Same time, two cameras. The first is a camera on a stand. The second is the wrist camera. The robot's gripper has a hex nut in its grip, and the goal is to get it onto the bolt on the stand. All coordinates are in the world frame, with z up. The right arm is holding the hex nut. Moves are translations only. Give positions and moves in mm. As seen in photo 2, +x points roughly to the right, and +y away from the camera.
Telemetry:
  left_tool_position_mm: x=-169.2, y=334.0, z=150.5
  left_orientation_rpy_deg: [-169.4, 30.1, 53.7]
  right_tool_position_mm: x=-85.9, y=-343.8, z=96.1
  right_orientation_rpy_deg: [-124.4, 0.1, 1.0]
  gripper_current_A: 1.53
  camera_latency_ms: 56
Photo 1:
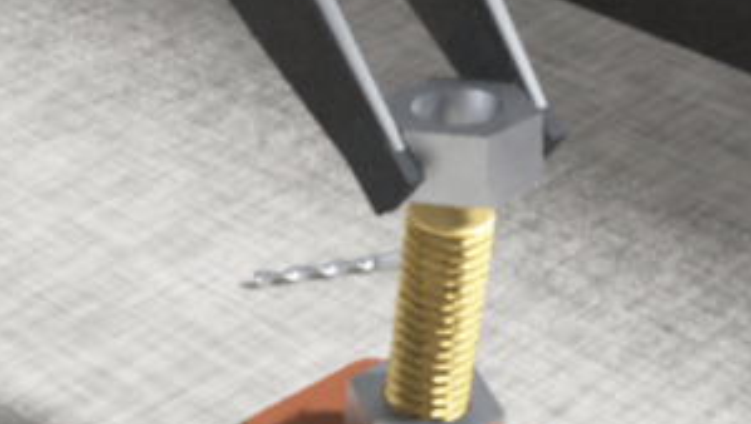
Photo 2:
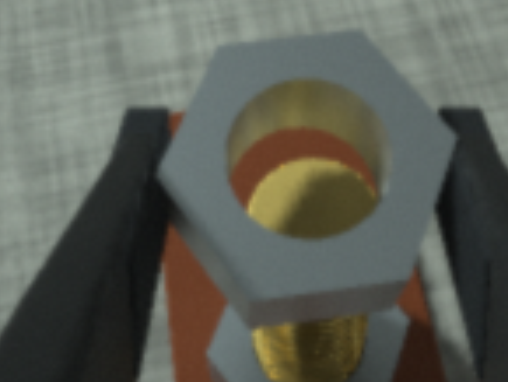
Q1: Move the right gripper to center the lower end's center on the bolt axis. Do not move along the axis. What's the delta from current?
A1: x=2.2, y=0.8, z=0.0
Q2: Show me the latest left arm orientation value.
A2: [-169.4, 30.1, 53.7]
